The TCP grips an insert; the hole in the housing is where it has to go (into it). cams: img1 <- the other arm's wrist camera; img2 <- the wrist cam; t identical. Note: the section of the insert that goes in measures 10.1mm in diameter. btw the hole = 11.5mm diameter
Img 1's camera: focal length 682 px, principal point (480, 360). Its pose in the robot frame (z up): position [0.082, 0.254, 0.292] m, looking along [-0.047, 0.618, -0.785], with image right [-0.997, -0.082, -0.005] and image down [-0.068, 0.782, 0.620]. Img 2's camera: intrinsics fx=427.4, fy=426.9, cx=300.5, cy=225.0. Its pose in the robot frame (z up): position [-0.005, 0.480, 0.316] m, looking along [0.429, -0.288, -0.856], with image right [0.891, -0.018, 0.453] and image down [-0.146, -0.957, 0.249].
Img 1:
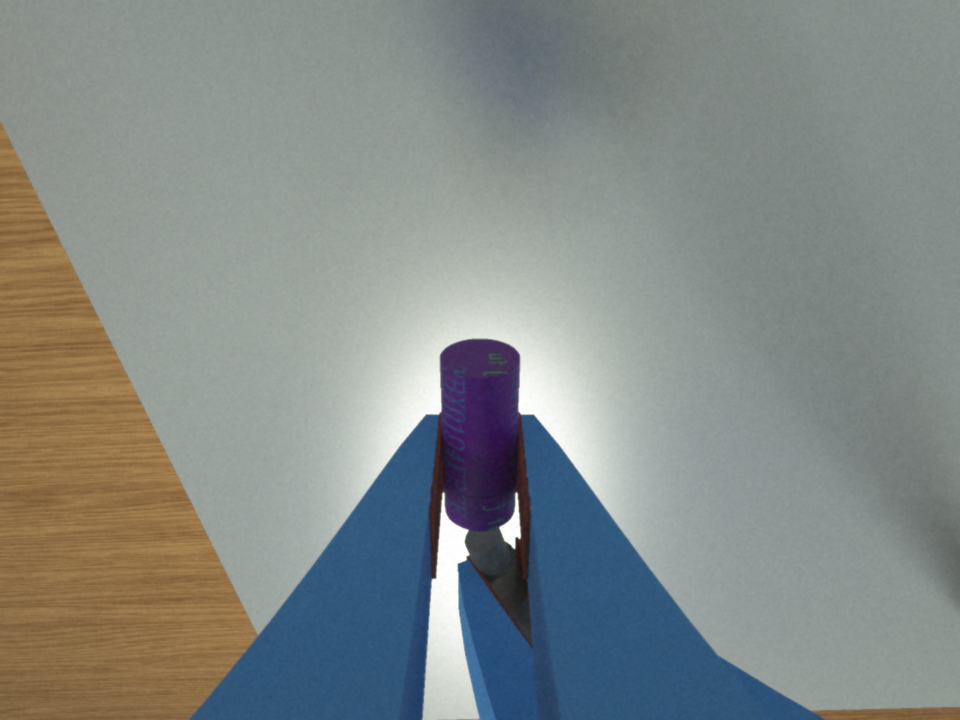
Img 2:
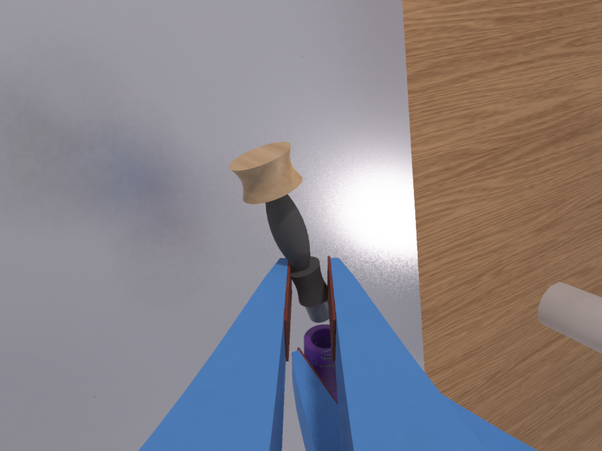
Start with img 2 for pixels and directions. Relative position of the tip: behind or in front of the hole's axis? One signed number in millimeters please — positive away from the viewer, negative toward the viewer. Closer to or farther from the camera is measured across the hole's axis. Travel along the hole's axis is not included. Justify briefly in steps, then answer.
Img 2: tip at (321, 314), hole at (325, 337)
Img 1: tip at (482, 536), hole at (480, 507)
Let g be the gap along the axis, d the offset away from img 2's camera, and s the offset to the right in img 2
s ≈ -1.4 mm
In img 2 it looks 9.0 mm out along the axis: 0.75 g + 0.67 d = 9.0
In img 1 it looks 7.2 mm out along the axis: 0.75 g - 0.57 d + 0.33 s = 7.2
Solving: g = 11.0 mm, d = 1.1 mm
Answer: +1.1
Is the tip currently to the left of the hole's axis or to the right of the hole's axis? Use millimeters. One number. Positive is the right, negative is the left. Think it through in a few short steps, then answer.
Tip at (321, 314), hole at (325, 337)
Gap along the axis ≈ 11.1 mm
Pushed straight in, it lands at (321, 335)
Its miss has a component of 3.4 px to the left
Scale that way ≈ 2.45 px/mm
Offset = 3.4 / 2.45 = 1.4 mm
Answer: -1.4
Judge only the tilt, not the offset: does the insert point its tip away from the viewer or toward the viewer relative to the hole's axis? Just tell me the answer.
Away
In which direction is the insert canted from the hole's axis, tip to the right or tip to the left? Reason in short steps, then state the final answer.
Tip at (321, 314)
50 mm back along its center line: (279, 206)
If it were straight, that would be at (322, 199)
The difference has a component of 42.4 px to the left
At about 2.88 px/mm, that's 42.4 / 2.88 = 14.7 mm
Its back end leans asin(14.7 / 50) = 17° that way, so its tip points to the right
Answer: Right
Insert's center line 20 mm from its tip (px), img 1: (501, 582)
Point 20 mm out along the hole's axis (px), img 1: (480, 566)
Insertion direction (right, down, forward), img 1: [0.00, -0.87, -0.49]
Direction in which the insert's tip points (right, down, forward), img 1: [-0.27, -0.77, -0.57]
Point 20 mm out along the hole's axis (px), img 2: (325, 298)
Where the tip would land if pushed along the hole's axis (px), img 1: (482, 503)
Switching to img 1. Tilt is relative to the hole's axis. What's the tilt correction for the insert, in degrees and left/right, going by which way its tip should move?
16° right
